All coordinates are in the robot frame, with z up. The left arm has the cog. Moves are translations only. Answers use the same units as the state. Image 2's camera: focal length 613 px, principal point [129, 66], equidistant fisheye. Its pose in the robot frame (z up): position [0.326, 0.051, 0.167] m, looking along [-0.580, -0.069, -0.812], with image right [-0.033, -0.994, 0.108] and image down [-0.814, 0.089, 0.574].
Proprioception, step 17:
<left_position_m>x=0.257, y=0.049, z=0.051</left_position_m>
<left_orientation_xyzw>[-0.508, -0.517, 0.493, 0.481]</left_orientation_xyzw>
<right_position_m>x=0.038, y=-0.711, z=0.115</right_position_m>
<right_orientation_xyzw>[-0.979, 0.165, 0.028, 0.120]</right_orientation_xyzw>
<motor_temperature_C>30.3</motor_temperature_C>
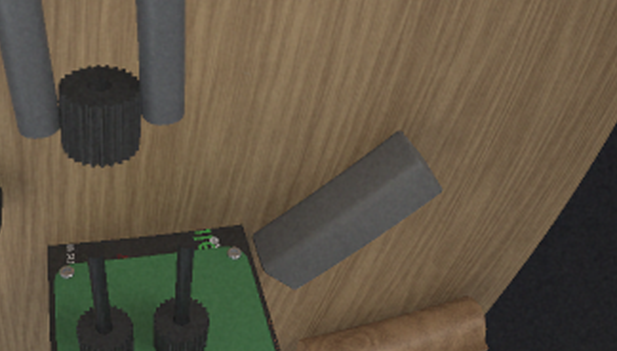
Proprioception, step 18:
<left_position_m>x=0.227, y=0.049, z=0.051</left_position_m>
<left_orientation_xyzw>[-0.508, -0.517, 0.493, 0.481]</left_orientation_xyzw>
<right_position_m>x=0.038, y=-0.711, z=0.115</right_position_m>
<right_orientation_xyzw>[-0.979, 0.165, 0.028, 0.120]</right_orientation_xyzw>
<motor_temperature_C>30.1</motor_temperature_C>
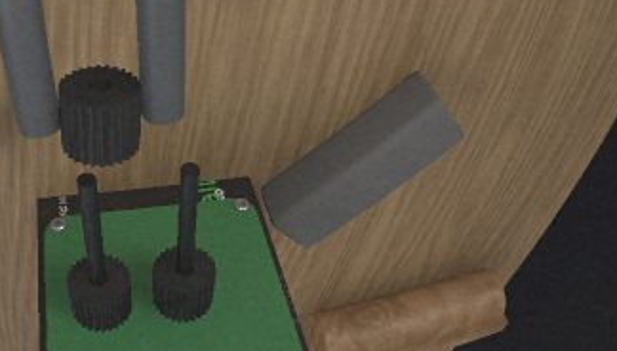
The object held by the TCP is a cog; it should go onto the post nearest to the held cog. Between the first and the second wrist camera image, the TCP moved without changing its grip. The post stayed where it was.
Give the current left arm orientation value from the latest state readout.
[-0.508, -0.517, 0.493, 0.481]
